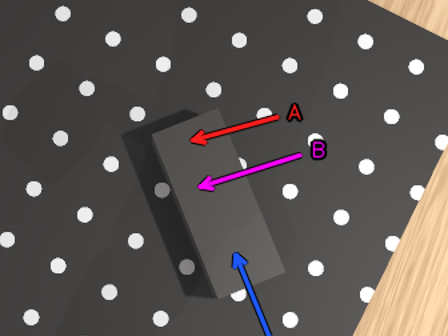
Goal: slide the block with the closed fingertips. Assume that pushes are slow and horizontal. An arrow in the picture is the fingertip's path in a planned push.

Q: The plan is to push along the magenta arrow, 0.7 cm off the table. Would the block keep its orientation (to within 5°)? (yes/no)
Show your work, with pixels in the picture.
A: The push goes from [299, 155] to [200, 186].
In the picture, it goes mostly left.
The center of mass is at [216, 205].
The push's line passes above the center of mass.
Pushing left, above the center of mass, turns it counterclockwise.
Answer: no
